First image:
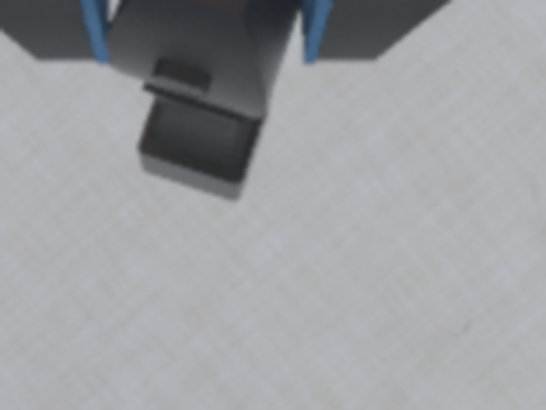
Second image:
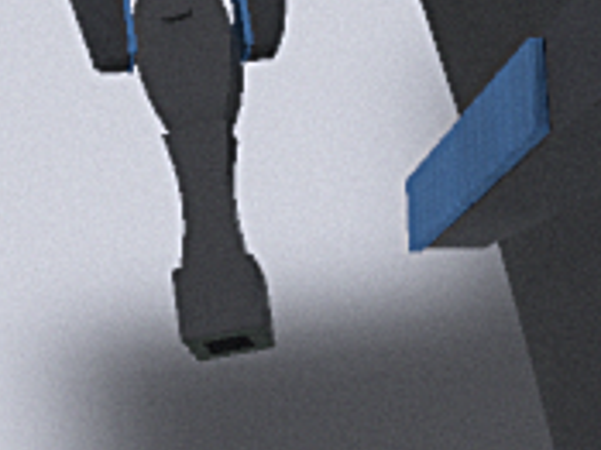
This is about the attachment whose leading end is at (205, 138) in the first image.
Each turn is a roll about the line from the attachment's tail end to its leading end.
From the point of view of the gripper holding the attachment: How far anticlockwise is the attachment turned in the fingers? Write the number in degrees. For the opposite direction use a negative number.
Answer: -19
